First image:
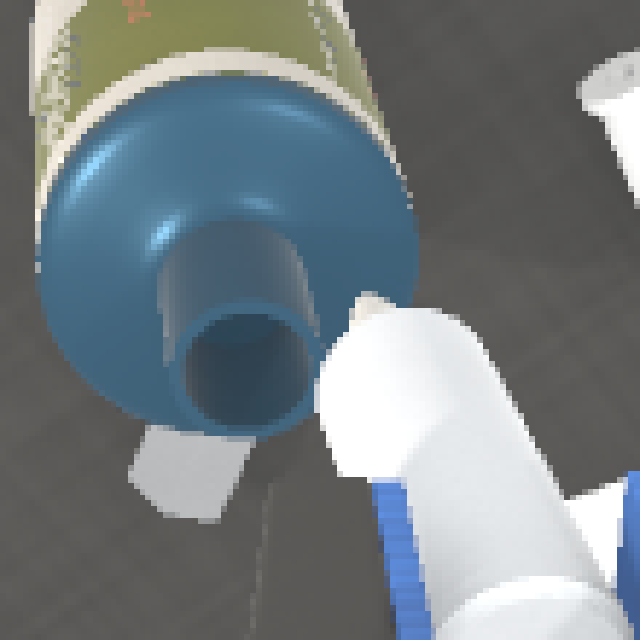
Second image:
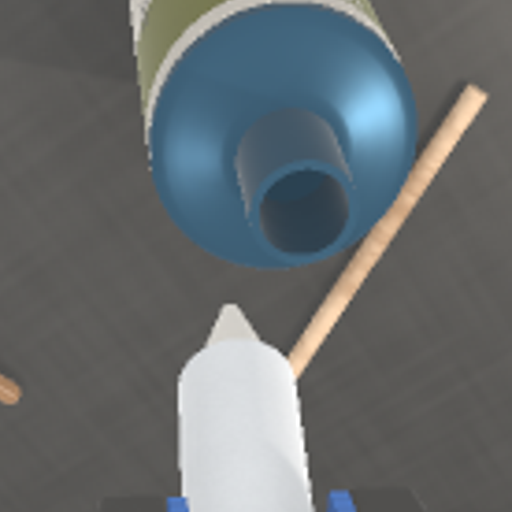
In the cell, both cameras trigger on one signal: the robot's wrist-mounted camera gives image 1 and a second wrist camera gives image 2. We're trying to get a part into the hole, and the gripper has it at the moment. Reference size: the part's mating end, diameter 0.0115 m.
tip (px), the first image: [366, 305]
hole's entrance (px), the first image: [247, 371]
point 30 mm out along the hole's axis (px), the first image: [276, 535]
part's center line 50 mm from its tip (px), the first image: [484, 572]
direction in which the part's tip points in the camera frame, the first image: [-0.14, -0.51, 0.85]
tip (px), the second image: [230, 311]
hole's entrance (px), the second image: [304, 213]
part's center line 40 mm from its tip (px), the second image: [245, 493]
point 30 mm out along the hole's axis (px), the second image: [336, 319]
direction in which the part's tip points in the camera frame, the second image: [0.01, -0.68, 0.73]
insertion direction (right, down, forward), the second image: [-0.03, -0.64, 0.77]
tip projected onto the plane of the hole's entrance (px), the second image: [224, 283]
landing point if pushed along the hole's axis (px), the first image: [356, 266]
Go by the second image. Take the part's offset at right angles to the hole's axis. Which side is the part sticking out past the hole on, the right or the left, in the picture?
left
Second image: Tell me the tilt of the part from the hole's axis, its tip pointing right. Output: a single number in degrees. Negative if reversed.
+3
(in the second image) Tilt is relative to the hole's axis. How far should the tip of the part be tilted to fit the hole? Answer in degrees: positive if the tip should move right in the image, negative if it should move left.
-3°
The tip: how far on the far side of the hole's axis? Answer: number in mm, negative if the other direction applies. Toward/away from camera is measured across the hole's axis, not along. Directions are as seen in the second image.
+7.0
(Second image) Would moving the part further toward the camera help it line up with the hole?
Yes
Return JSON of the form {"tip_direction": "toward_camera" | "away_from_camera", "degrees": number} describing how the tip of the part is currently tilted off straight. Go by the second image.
{"tip_direction": "toward_camera", "degrees": 2}
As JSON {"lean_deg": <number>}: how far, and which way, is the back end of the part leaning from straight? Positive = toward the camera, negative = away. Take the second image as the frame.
{"lean_deg": -2}
